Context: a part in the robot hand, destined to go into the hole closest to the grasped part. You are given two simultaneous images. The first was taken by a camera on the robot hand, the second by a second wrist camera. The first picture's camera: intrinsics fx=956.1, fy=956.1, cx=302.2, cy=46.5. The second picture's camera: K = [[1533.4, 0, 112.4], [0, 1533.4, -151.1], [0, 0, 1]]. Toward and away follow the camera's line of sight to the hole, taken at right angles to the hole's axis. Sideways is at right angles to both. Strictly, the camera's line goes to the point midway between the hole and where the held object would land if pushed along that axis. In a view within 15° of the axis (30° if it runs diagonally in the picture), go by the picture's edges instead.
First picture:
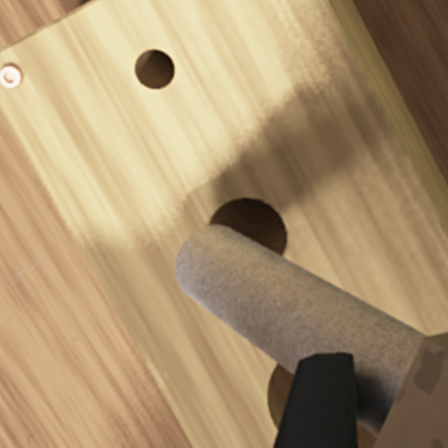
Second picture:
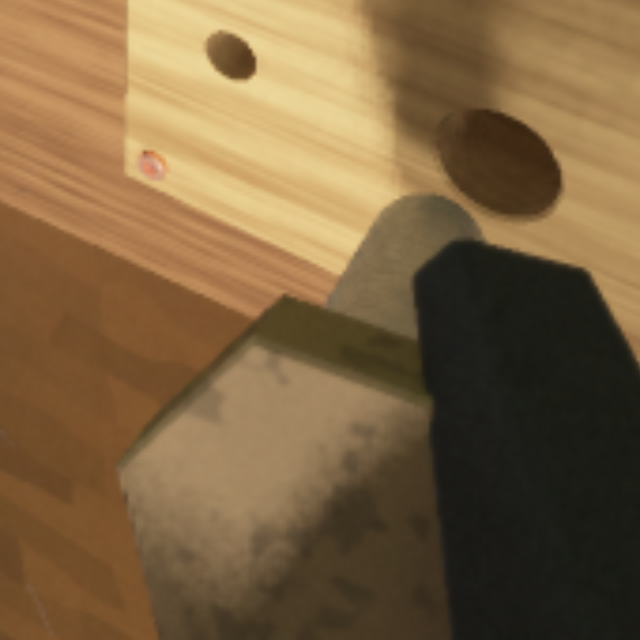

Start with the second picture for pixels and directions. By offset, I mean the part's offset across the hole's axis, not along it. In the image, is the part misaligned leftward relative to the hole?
Yes
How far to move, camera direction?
5.3 mm toward the camera.
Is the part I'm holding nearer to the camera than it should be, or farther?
It's farther than it should be.
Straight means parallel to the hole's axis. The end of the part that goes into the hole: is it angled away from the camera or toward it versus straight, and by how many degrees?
Away from the camera, 33.7°
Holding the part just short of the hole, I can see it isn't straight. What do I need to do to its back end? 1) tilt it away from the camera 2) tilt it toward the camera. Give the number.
1
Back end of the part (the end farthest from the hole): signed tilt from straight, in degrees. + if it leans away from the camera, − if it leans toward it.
-33.7°
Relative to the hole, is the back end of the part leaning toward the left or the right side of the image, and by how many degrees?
Toward the right side, 2.6 degrees
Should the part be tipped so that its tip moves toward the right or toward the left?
Its tip should move toward the right.
